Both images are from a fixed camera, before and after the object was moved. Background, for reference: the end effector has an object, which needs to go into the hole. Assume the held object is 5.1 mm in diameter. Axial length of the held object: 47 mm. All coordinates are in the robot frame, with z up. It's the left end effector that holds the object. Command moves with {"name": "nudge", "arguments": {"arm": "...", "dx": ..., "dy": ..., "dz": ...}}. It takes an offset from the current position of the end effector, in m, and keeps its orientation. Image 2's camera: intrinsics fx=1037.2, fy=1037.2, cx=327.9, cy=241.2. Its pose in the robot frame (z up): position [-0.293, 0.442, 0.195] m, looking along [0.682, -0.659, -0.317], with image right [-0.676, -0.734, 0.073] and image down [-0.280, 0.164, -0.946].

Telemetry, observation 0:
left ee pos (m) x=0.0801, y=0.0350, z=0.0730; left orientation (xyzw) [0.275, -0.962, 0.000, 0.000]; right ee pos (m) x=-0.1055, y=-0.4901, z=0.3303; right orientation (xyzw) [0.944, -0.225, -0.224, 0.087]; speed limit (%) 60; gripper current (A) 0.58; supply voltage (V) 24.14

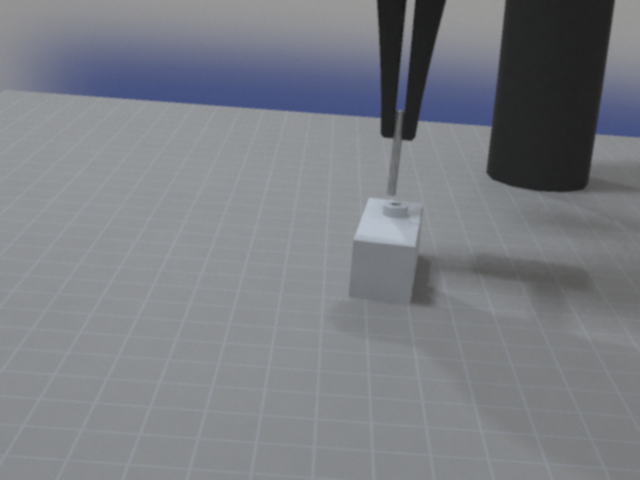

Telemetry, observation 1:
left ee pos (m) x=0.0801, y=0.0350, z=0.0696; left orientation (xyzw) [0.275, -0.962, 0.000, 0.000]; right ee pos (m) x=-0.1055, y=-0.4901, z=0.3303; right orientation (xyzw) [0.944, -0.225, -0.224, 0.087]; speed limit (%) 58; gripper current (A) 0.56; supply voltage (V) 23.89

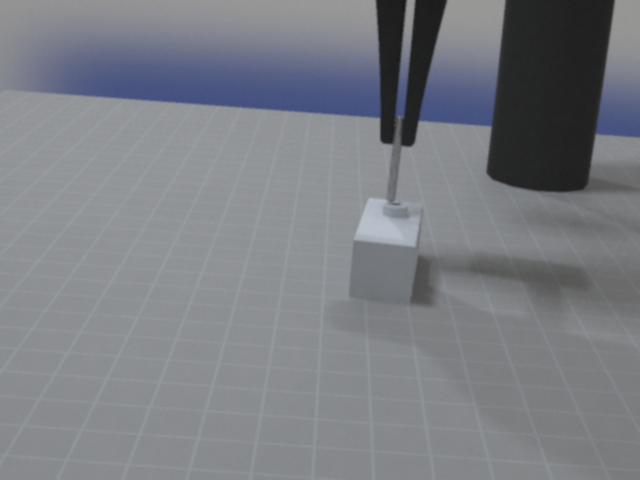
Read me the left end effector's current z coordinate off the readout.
0.0696

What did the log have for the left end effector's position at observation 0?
x=0.0801, y=0.0350, z=0.0730
